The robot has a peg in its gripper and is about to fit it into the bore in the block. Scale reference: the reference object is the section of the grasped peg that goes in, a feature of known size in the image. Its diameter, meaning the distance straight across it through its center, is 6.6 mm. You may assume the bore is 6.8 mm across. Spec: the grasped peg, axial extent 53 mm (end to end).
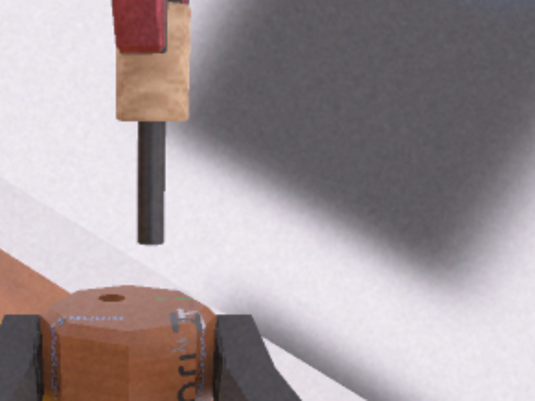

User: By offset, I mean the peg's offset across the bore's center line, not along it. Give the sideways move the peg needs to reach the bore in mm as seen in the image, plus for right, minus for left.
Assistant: -9 mm
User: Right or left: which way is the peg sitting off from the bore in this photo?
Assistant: right
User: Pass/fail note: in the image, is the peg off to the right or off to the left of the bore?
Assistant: Off to the right
